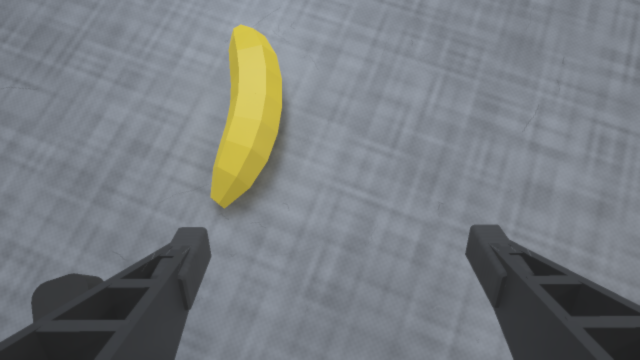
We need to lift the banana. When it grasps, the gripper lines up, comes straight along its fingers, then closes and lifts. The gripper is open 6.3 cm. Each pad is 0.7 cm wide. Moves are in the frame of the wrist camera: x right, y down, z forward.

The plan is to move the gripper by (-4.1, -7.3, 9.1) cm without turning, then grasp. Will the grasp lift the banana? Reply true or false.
false

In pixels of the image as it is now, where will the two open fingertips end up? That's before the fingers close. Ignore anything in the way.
(176, 58) and (308, 57)

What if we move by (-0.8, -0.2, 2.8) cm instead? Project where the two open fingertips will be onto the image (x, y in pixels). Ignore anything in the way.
(208, 220) and (407, 218)

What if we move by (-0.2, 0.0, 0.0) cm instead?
(203, 242) and (460, 240)

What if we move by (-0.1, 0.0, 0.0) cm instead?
(207, 242) and (464, 240)

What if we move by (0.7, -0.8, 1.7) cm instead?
(249, 204) and (467, 202)

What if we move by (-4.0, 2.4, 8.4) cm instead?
(173, 266) and (311, 264)

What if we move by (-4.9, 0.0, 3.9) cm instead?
(98, 224) and (281, 222)

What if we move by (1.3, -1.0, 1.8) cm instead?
(271, 197) and (487, 195)
